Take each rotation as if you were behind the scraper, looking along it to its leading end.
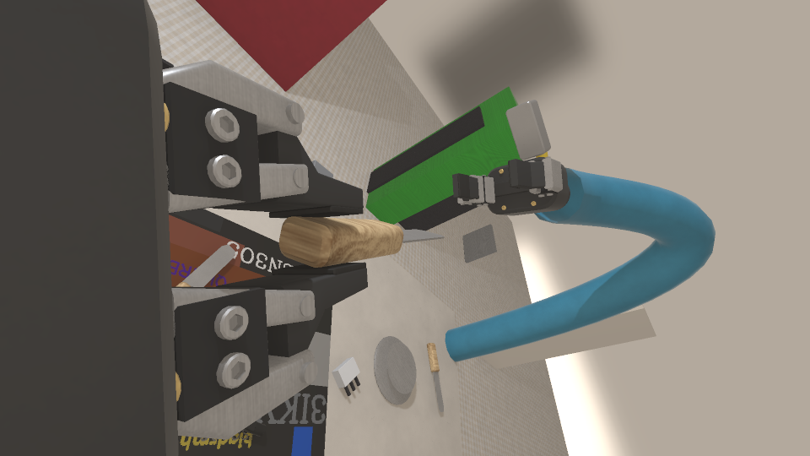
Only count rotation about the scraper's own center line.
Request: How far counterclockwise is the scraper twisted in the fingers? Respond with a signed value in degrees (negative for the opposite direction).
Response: -18
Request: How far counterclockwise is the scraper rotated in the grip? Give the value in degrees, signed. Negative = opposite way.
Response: -18
